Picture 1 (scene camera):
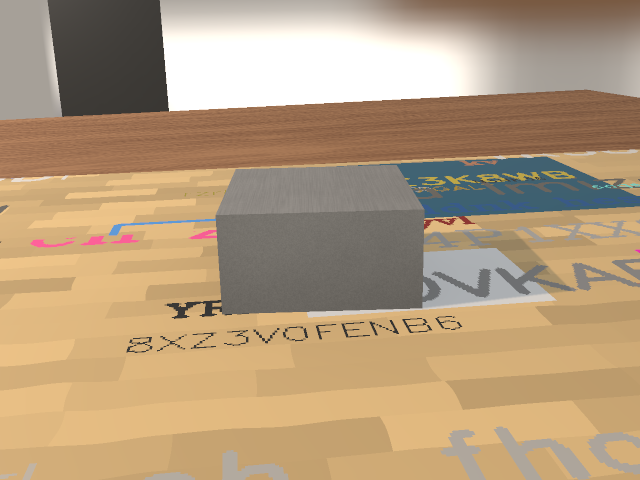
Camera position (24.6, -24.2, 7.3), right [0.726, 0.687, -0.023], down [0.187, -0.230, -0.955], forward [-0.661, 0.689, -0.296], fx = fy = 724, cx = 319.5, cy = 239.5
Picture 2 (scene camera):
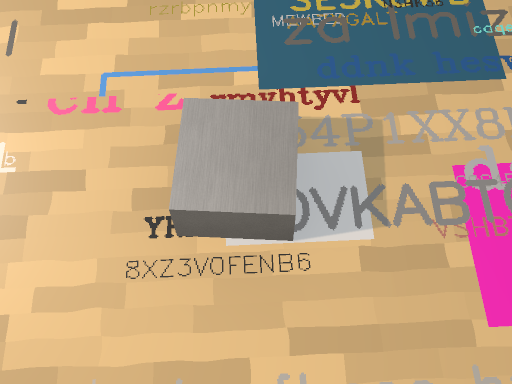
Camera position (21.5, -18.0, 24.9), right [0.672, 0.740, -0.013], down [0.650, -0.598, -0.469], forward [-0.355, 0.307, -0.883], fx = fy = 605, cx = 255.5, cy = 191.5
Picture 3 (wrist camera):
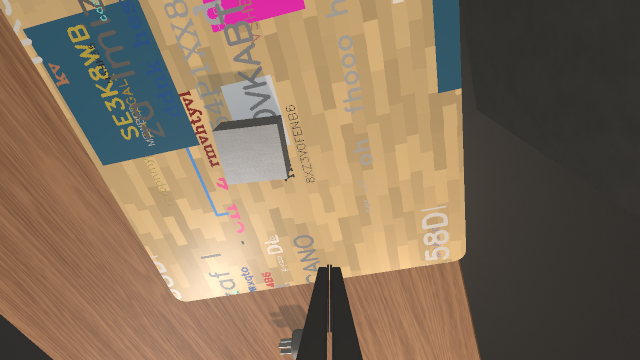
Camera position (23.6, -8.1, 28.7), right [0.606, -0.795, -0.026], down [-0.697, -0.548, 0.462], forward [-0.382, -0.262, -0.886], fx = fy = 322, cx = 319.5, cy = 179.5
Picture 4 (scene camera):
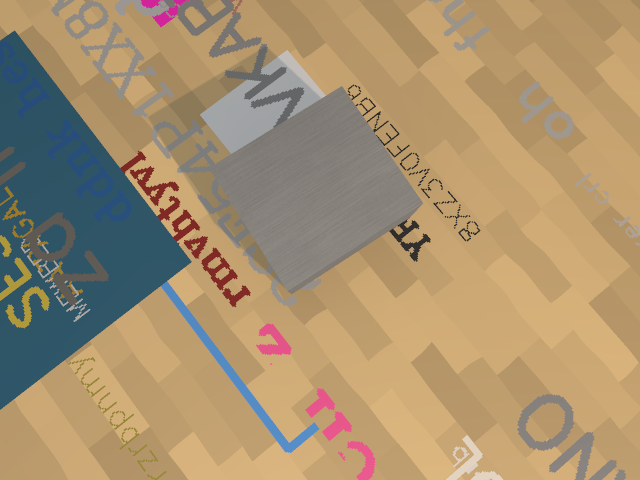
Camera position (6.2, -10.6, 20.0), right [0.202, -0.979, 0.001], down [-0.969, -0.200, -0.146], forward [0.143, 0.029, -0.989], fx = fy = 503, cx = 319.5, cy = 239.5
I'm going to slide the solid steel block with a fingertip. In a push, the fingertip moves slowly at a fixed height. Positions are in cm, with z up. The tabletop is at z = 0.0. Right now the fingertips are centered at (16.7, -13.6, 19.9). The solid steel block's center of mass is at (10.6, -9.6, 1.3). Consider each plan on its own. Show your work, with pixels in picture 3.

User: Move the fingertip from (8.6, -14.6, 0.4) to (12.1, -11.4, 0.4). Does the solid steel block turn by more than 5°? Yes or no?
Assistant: Center of mass: (254, 150)
Path: (288, 189) to (281, 145)
Looking along the push, its line passes 2.4 cm right of the center of mass.
Pushing on the right turns it counterclockwise.
Answer: Yes

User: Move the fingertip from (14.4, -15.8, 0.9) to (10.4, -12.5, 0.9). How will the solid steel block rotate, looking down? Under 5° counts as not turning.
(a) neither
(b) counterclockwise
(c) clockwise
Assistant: Center of mass: (254, 150)
Path: (332, 156) to (280, 167)
Looking along the push, its line passes 2.4 cm left of the center of mass.
Pushing on the left turns it clockwise.
Answer: c

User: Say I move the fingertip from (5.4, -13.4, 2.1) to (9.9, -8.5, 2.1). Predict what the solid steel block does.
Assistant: Center of mass: (254, 150)
Path: (257, 213) to (238, 151)
Looking along the push, its line passes 1.2 cm left of the center of mass.
Pushing on the left turns it clockwise.
Answer: It slides, and turns clockwise by about 30° (seen from above).

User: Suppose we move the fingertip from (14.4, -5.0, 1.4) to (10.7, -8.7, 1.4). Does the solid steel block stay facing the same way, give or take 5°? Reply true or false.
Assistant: Center of mass: (254, 150)
Path: (231, 85) to (246, 143)
Looking along the push, its line passes 0.6 cm right of the center of mass.
Pushing on the right turns it counterclockwise.
Answer: false

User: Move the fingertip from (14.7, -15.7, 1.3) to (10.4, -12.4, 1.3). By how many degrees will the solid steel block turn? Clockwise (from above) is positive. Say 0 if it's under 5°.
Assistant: Center of mass: (254, 150)
Path: (334, 155) to (278, 168)
Looking along the push, its line passes 2.4 cm left of the center of mass.
Pushing on the left turns it clockwise.
Answer: 16

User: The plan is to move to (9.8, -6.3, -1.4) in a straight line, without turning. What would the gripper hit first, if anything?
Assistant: Path of the gripper's tip: (329, 280) to (226, 126)
Height above the table: 19.9 cm to -1.4 cm
After 19.1 cm, a finger hits the solid steel block at (234, 129).
Answer: The solid steel block

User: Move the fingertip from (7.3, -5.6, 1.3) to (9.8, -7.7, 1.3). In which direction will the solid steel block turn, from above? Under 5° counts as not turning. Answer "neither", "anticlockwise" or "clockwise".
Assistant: Center of mass: (254, 150)
Path: (199, 151) to (231, 144)
Looking along the push, its line passes 1.0 cm left of the center of mass.
Pushing on the left turns it clockwise.
Answer: clockwise

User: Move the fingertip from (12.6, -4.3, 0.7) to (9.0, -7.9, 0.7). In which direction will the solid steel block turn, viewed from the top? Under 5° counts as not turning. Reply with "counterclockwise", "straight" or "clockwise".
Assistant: Center of mass: (254, 150)
Path: (216, 95) to (231, 149)
Looking along the push, its line passes 2.3 cm right of the center of mass.
Pushing on the right turns it counterclockwise.
Answer: counterclockwise
